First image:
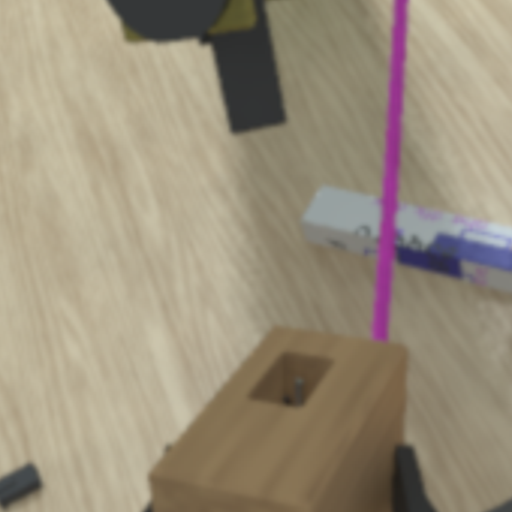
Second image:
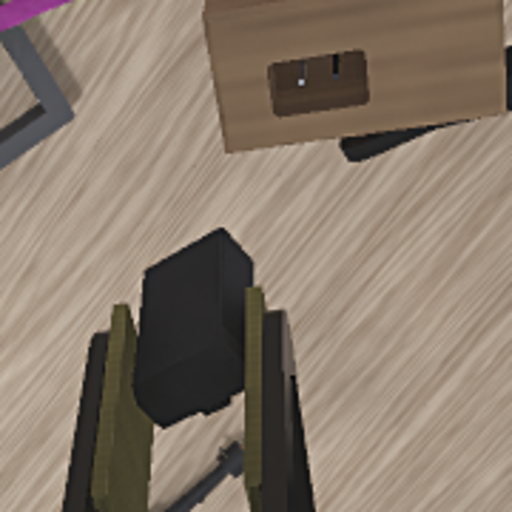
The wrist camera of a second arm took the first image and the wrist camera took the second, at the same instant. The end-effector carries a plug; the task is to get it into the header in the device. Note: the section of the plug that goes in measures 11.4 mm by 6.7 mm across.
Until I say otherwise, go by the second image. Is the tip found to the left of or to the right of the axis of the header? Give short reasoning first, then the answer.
Tip at [198, 266], header at [318, 84]
Gap along the axis ≈ 25.9 mm
Pushed straight in, it lands at [216, 164]
Its miss has a component of 91.6 px to the left
Scale that way ≈ 7.94 px/mm
Offset = 91.6 / 7.94 = 11.5 mm
So: Left
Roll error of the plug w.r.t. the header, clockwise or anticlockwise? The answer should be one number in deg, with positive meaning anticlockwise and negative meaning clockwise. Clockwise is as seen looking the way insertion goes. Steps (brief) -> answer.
Across its tip, its midline runs from [158, 288] to [239, 243]
Matched to the header, that would run from [149, 272] to [247, 259]
So it's rolled about 25° anticlockwise
So: 25
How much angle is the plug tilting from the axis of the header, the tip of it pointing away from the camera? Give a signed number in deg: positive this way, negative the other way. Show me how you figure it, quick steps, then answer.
Tip at [198, 266]
10 mm back along its center line: [195, 323]
If it were straight, that would be at [189, 313]
The difference has a component of 10.1 px further from the camera
At about 7.63 px/mm, that's 10.1 / 7.63 = 1.3 mm
Its tail end leans asin(1.3 / 10) = 7° that way, so its tip points nearer to the camera
So: -7
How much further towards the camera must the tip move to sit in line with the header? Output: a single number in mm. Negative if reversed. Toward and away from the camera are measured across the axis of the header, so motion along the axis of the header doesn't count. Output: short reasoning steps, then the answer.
The second image: tip at [198, 266], header at [318, 84]
The first image: tip at [257, 117], header at [292, 378]
Let g be the gap along the axis, d the offset away from the second image's camera, and s the offset to the right in the second image
s ≈ -11.5 mm
In the second image it looks 20.2 mm out along the axis: 0.39 g + 0.92 d + 0.08 s = 20.2
In the first image it looks 30.6 mm out along the axis: 0.86 g + 0.31 d - 0.41 s = 30.6
Solving: g = 25.8 mm, d = 12.0 mm
So: 12.0
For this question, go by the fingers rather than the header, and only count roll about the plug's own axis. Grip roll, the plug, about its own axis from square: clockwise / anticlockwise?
Anticlockwise
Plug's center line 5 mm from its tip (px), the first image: [248, 73]
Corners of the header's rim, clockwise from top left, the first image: [282, 350], [336, 359], [302, 408], [244, 398]
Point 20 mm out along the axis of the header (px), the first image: [284, 217]
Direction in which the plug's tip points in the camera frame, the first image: [0.19, 0.80, 0.57]
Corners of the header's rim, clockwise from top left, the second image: [265, 64], [365, 48], [370, 104], [273, 118]
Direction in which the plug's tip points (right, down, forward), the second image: [0.12, -0.72, 0.69]
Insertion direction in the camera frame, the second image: [0.19, -0.61, 0.77]
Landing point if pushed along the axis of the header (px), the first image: [270, 316]
